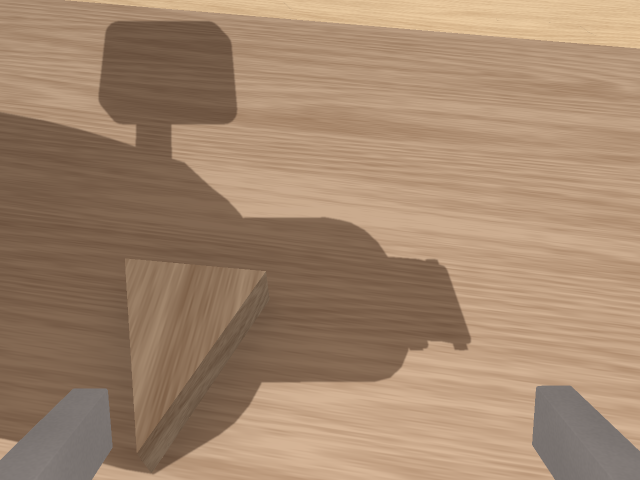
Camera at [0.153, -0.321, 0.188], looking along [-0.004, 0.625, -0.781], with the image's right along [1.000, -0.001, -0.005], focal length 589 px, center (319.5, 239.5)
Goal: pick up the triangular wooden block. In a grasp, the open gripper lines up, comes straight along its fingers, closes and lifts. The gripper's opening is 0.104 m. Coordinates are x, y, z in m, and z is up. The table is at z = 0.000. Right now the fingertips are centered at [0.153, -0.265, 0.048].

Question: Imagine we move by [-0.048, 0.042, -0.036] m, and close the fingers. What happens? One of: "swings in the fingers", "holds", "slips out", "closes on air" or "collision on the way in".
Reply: holds
